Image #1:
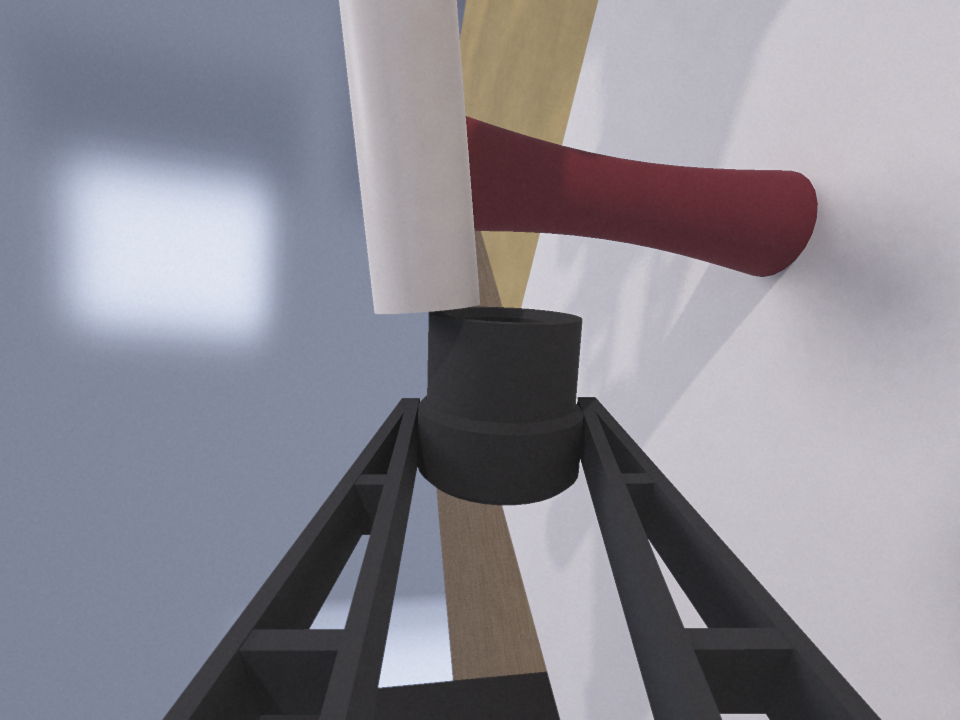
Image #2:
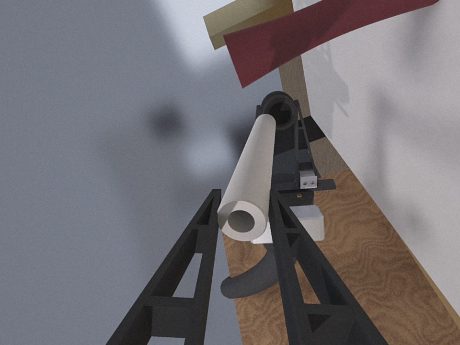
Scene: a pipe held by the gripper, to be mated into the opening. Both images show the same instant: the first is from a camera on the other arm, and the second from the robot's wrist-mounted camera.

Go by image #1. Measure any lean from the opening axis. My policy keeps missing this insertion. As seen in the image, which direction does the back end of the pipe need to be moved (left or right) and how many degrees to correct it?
Right, 6.6 degrees
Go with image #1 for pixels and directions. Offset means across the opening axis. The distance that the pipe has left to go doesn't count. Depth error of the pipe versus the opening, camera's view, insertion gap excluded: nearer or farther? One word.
nearer
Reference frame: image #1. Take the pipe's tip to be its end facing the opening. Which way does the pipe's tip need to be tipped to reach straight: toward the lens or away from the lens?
Away from the lens, by 1.8°.
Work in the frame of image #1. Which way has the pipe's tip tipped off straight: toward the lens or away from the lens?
Toward the lens, by 1.8°.
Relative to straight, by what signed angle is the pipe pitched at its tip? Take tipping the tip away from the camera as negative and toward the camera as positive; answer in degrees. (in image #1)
+1.8°
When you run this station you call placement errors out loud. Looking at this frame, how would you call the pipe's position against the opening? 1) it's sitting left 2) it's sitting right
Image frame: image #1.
1
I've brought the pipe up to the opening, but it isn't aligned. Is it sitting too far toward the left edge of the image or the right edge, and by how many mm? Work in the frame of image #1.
The left edge, 13 mm
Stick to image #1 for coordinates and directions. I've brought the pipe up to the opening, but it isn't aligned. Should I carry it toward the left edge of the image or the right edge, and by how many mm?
The right edge, 13 mm
